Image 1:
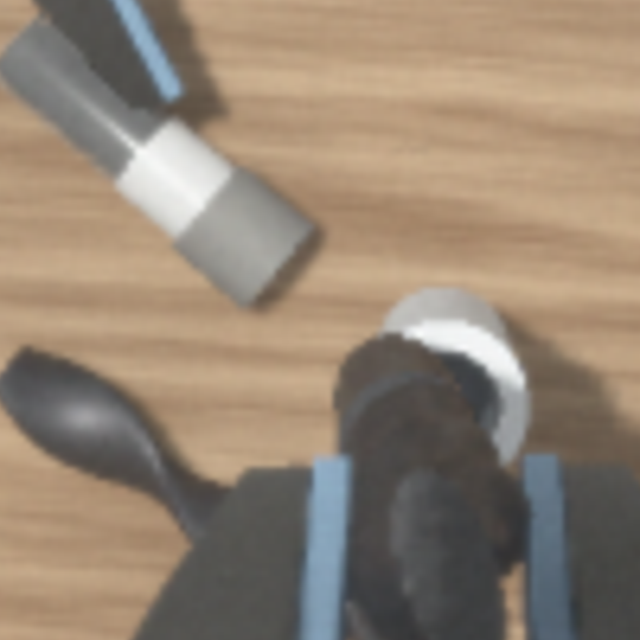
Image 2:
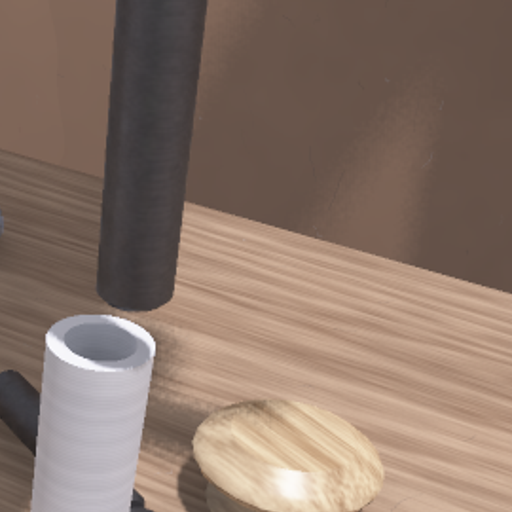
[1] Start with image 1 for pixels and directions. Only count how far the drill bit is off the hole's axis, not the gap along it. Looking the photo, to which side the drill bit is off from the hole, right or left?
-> Left
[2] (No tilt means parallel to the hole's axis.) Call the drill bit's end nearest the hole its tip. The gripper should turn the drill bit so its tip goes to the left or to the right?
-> So the tip goes to the right.
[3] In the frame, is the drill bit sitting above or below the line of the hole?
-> Above
